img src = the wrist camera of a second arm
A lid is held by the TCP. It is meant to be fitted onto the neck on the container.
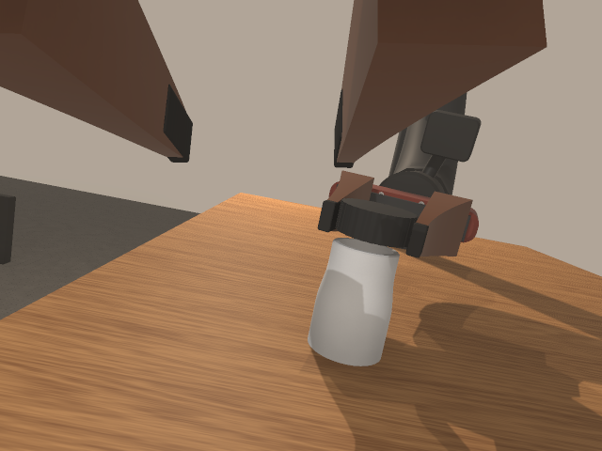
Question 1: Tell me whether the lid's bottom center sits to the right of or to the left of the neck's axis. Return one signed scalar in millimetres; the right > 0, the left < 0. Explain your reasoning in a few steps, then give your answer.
Bottom at [372, 235], neck at [366, 246]
Gap along the axis ≈ 8.3 mm
Pushed straight on, it lands at [369, 247]
Its miss has a component of 3.9 px to the right
Scale that way ≈ 1.57 px/mm
Offset = 3.9 / 1.57 = 2.5 mm
So: 2.5
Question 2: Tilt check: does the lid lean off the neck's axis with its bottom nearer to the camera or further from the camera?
Further
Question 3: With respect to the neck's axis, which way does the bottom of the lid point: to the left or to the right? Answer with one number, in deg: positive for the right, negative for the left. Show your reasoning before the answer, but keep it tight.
Bottom at [372, 235]
10 mm back along its center line: [376, 220]
If it were straight, that would be at [375, 220]
The difference has a component of 0.3 px to the right
At about 1.6 px/mm, that's 0.3 / 1.6 = 0.2 mm
Its rear end leans asin(0.2 / 10) = 1° that way, so its bottom points to the left
So: -1
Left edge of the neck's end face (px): [334, 239]
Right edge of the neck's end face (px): [398, 253]
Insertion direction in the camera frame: [-0.19, 0.97, 0.15]
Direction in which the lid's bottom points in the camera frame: [-0.19, 0.96, 0.21]
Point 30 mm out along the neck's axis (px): [376, 201]
